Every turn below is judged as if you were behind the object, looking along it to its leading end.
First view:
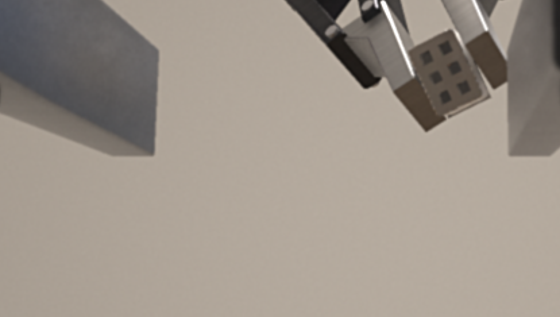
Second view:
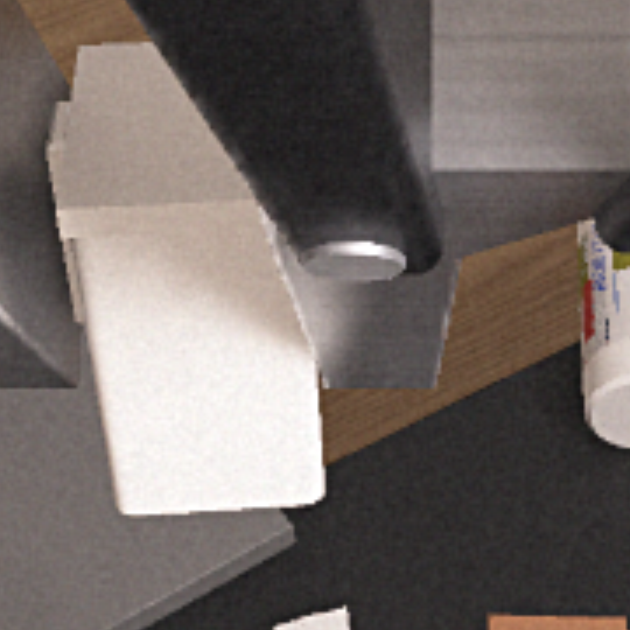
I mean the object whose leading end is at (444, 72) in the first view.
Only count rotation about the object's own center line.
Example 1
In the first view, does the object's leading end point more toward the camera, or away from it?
Toward

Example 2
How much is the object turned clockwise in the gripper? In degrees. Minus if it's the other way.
-6

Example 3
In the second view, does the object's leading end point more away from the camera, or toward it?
Away
